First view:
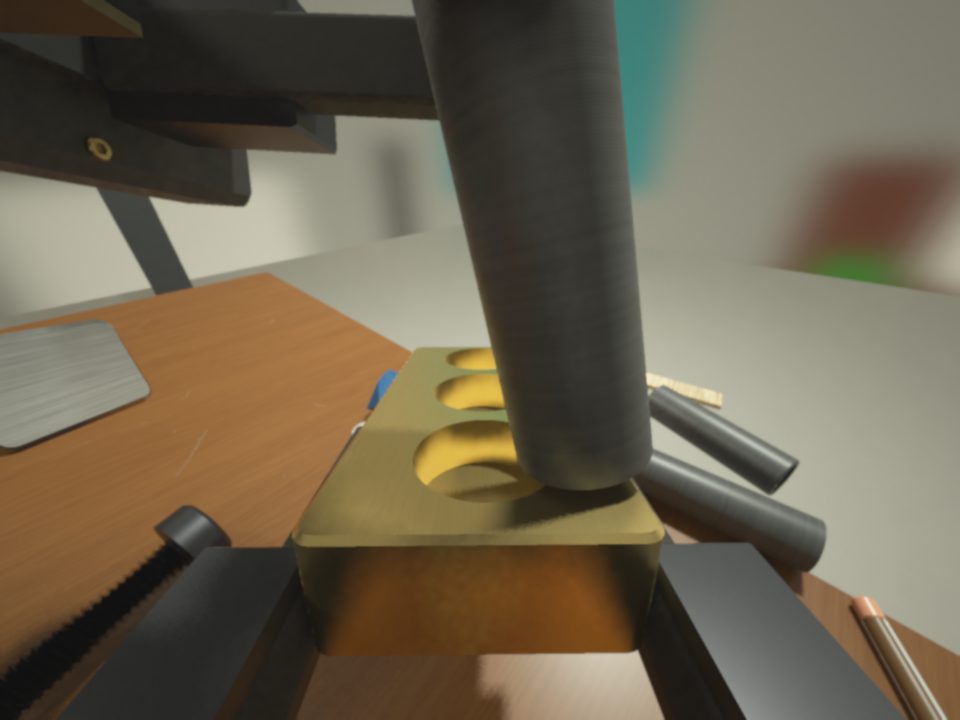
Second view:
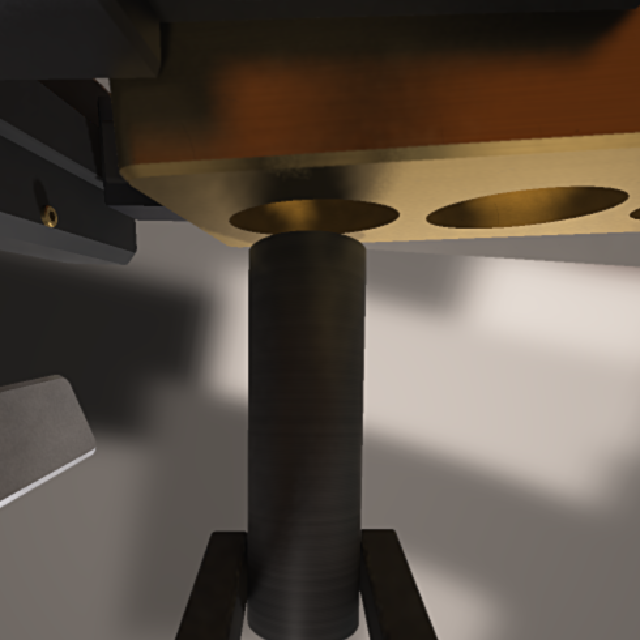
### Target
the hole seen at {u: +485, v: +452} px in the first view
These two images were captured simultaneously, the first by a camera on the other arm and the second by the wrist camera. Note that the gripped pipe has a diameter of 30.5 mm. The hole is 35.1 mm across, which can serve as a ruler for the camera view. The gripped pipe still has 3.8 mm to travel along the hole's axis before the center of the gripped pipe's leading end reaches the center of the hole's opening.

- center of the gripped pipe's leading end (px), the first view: [580, 444]
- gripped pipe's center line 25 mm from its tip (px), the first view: [564, 344]
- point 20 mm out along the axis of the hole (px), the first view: [485, 376]
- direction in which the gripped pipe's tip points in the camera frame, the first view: [0.23, 0.93, 0.29]
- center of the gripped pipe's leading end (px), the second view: [307, 255]
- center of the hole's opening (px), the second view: [313, 220]
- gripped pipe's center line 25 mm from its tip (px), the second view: [306, 352]
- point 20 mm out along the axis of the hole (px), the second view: [313, 320]
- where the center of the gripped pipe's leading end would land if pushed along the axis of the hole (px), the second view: [307, 239]
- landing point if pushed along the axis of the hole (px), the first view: [578, 459]
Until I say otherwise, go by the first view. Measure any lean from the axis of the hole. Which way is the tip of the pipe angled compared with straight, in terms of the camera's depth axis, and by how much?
Away from the camera, 3°
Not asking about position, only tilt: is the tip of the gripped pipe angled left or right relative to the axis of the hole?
right
